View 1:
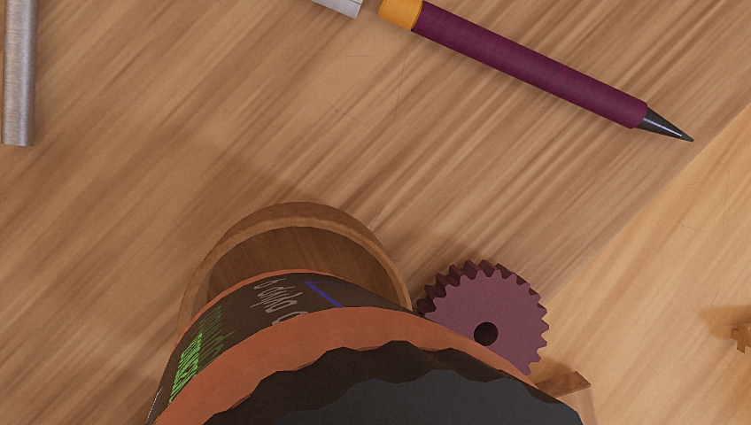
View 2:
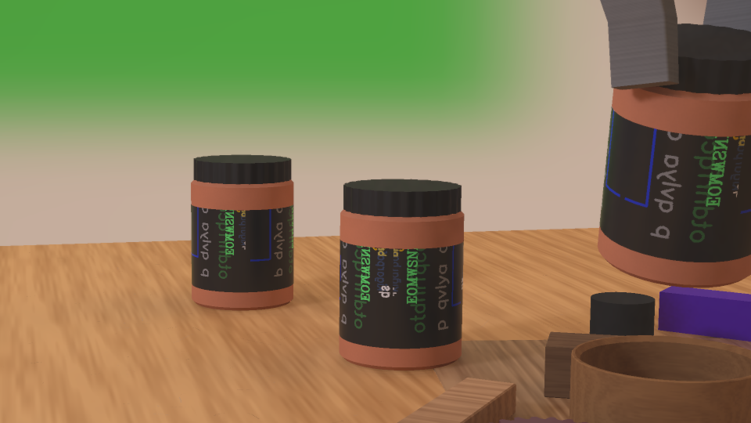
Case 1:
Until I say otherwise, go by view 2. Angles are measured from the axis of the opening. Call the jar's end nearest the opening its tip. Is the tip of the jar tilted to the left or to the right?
The tip is tilted to the left.
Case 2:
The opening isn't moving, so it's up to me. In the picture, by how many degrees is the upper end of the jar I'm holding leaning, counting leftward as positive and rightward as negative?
-4°
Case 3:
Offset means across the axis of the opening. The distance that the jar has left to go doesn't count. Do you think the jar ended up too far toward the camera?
No
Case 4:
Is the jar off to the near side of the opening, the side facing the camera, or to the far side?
far
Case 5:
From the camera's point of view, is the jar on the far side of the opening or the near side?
The far side
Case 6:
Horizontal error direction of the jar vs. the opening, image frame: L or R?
R
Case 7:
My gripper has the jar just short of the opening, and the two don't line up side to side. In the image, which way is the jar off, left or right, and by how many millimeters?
Right, 1.1 mm
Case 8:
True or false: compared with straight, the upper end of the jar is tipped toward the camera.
True
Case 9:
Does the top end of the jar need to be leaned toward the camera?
No
